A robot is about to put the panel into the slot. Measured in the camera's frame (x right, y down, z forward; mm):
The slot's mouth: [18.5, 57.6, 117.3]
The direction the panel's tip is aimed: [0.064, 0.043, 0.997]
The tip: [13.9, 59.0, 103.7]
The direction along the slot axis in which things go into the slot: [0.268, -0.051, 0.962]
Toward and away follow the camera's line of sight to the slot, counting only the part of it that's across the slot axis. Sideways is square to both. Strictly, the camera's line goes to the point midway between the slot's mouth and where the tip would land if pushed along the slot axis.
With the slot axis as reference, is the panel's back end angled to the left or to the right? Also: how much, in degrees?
right, 10 deg

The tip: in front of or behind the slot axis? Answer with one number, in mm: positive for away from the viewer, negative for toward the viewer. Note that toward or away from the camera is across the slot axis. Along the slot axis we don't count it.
1

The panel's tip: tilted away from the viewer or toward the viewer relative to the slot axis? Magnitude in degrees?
away, 8 deg
